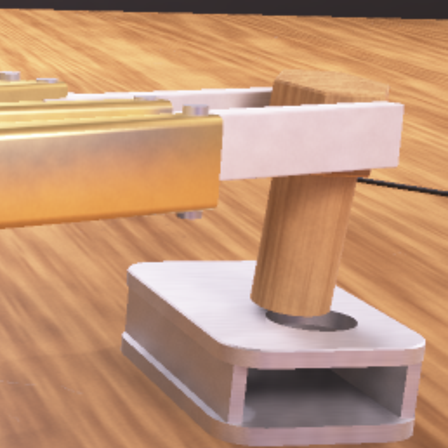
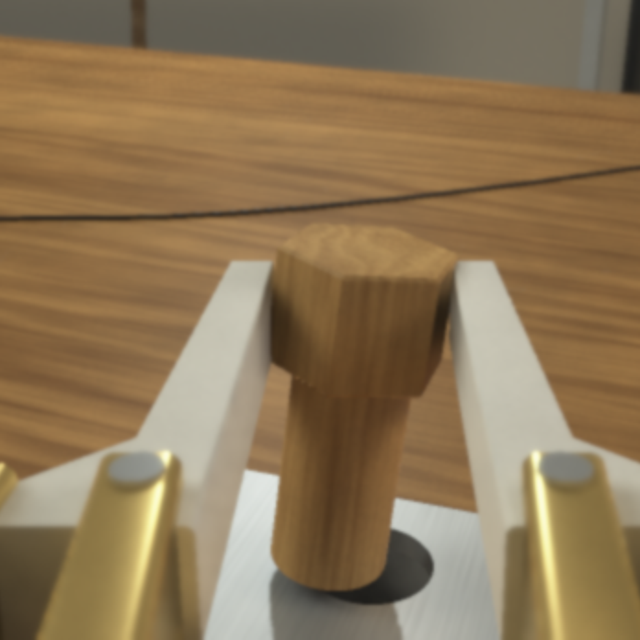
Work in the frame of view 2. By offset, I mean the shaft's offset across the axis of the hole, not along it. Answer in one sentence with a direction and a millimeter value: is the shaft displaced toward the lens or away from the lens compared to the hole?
It is displaced 1.0 mm toward the lens.
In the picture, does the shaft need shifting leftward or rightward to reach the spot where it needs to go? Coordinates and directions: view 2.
It needs shifting rightward.
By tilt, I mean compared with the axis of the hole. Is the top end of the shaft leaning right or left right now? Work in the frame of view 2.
Right
